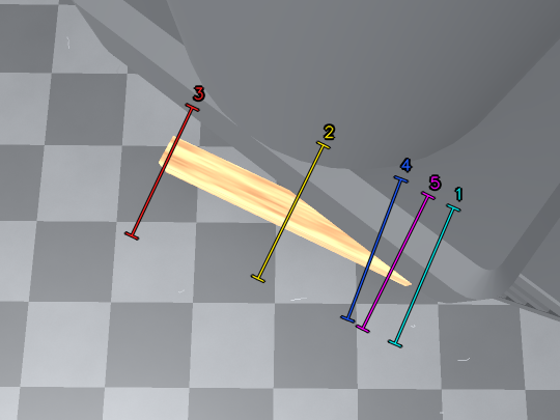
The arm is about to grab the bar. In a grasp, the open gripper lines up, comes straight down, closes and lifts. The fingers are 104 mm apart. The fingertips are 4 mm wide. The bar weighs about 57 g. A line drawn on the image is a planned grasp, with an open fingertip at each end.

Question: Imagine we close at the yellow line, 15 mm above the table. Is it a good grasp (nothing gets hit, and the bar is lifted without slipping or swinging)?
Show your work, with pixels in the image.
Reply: Open fingertips: (258, 278) and (323, 145)
Way in: clear.
The fingers overlap it by 8 mm from their tips.
Width at the pads: 21 mm
Once gripped, the pads press on it head-on.
Weight: about 57 g
Center of mass: (290, 211), 1 mm horizontally from the middle of where it's gripped
The pads can hold that.
Answer: Yes
